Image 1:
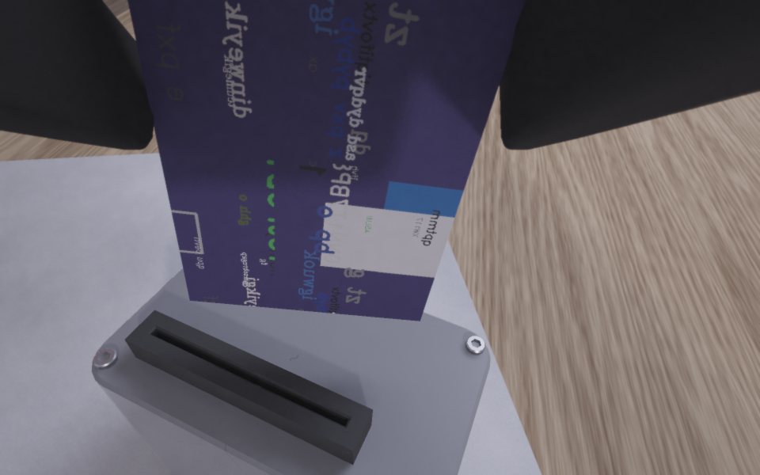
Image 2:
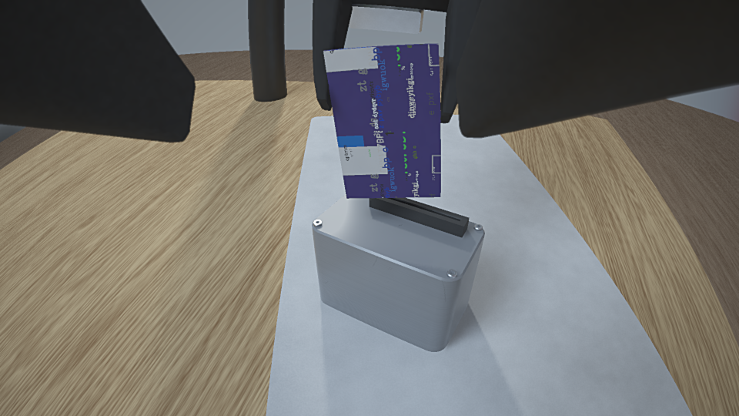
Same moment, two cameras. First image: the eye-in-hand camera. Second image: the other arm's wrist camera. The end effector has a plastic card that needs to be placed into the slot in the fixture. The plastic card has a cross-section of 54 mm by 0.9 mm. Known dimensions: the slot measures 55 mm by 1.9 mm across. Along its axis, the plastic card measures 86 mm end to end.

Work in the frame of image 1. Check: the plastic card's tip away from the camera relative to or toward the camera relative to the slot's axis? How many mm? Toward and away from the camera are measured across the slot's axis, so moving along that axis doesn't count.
4.9 mm away

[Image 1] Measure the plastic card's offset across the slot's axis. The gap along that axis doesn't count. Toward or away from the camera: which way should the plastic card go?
Toward the camera

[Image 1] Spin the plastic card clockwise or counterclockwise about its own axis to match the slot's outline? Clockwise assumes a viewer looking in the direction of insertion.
Clockwise

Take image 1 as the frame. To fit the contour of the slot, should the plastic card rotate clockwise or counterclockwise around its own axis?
Clockwise

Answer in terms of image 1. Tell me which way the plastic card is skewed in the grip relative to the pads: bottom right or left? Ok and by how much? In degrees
9° left

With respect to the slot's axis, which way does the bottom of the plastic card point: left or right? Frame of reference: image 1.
Left

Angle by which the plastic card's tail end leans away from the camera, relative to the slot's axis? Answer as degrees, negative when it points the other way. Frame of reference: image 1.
1
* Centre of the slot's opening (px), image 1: x=243, y=373
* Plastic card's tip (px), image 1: x=308, y=310
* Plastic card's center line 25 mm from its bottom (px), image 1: x=313, y=232
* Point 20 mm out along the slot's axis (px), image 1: x=228, y=324
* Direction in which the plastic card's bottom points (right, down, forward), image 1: [-0.16, 0.74, 0.66]
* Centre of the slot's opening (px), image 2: x=417, y=206
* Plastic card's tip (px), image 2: x=393, y=197
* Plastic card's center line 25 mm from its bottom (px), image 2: x=390, y=159
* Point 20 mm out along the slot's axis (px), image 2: x=420, y=177
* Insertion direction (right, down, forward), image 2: [0.00, 0.83, 0.56]
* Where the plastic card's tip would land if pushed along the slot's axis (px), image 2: x=392, y=214
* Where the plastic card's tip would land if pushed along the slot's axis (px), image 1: x=311, y=337
